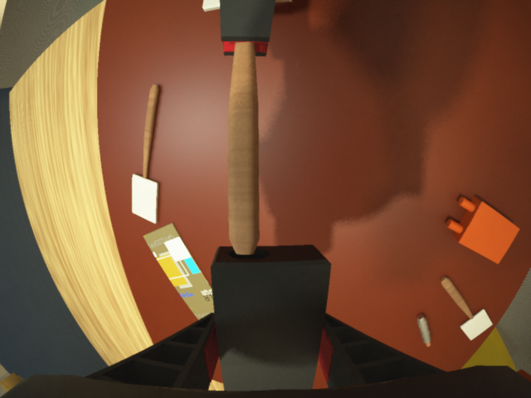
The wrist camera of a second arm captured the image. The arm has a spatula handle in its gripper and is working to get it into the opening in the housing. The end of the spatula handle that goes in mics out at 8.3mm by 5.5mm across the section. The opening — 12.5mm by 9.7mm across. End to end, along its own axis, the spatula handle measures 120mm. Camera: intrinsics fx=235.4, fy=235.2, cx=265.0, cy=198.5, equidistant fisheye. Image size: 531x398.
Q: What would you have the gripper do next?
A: Tilt the spatula handle's back end 3° toward the viewer, pivoting on its leading end. Roll it 11° anticlockwise, as seen from its back end. Move the spatula handle 6 mm away from the viewer. Then slide it straight in.
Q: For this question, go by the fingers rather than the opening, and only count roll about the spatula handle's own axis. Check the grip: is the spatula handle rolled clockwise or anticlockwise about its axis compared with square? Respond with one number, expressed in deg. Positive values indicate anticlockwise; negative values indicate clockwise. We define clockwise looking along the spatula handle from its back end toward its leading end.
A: -11
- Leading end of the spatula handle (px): (244, 252)
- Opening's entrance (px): (249, 253)
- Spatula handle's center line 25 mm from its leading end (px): (243, 161)
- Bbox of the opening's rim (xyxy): [228, 248, 269, 259]
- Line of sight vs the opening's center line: 71°
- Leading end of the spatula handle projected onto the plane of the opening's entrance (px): (244, 261)
